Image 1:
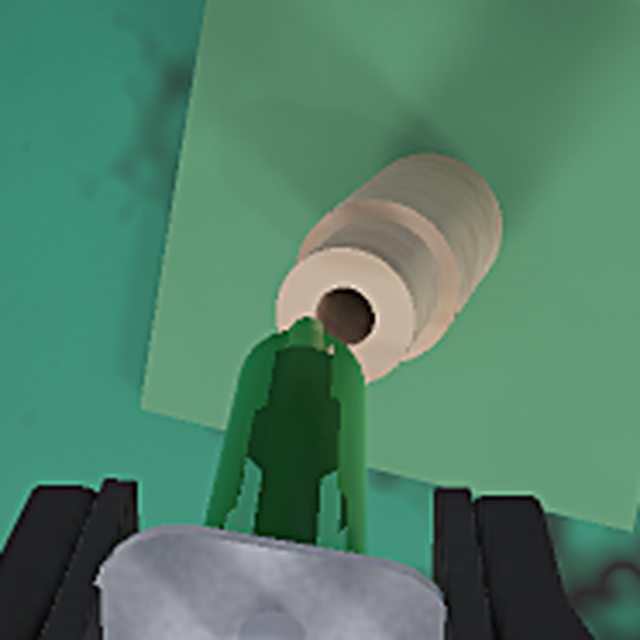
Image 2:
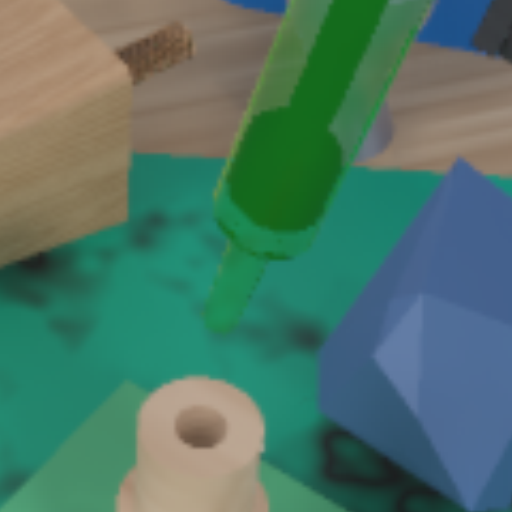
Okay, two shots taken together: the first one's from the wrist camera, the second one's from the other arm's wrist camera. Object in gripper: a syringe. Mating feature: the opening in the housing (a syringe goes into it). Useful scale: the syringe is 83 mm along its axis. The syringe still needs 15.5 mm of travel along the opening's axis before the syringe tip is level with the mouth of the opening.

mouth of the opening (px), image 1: x=344, y=317
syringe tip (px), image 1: x=307, y=336
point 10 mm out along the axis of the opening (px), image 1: x=321, y=342
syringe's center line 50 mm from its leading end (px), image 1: x=285, y=534
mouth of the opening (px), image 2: x=201, y=426
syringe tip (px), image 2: x=219, y=319
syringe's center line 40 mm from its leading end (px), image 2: x=342, y=41
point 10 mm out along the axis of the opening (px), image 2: x=206, y=367
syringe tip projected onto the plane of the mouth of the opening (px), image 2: x=209, y=414
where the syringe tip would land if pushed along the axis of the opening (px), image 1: x=345, y=297

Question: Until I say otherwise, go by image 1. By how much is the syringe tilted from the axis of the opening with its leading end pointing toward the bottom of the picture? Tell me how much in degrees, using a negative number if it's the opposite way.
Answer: 0

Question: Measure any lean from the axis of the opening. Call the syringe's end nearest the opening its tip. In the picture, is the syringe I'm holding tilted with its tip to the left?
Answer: Yes

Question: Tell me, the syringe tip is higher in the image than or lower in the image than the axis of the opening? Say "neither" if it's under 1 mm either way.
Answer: higher

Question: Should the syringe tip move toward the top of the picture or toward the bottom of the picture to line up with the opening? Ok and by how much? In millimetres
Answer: down, 2.1 mm

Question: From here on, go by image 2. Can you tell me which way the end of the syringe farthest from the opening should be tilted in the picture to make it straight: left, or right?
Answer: Left

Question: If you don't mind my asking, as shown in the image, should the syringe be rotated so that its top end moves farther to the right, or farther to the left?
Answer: Its top end should move 12° farther to the left.
